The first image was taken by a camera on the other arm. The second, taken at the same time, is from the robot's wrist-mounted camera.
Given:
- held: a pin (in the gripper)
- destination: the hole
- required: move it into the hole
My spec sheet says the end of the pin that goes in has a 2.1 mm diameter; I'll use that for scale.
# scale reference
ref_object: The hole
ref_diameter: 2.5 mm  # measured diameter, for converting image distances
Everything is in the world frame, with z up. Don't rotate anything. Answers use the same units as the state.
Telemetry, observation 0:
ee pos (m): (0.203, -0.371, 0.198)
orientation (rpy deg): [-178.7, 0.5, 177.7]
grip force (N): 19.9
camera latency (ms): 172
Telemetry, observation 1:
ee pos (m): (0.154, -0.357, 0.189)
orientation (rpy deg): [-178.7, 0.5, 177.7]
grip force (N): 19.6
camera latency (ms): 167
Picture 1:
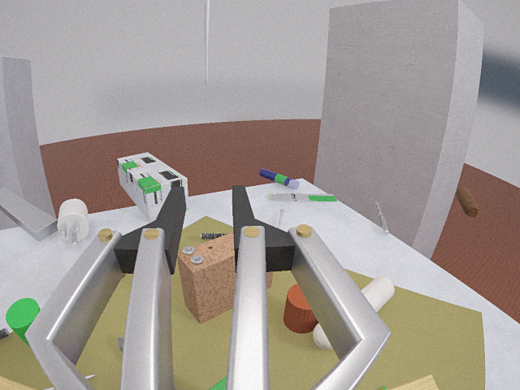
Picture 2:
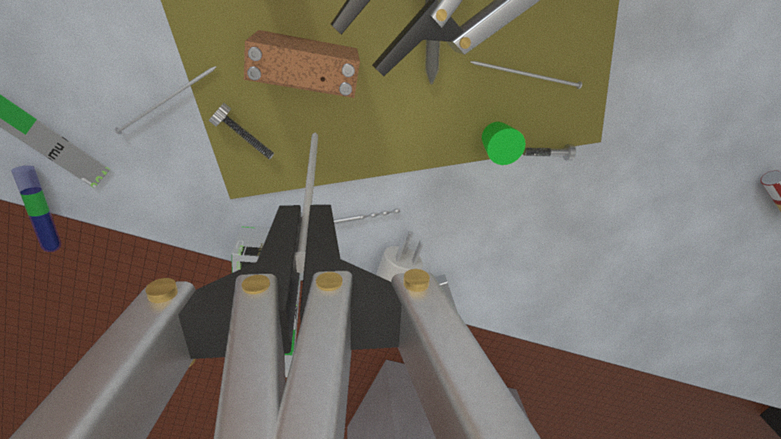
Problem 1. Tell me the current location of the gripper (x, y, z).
(0.154, -0.357, 0.189)
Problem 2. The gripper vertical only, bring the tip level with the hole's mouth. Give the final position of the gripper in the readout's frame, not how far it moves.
(0.154, -0.357, 0.104)
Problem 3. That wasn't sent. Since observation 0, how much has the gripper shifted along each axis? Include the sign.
(-0.049, 0.014, -0.009)
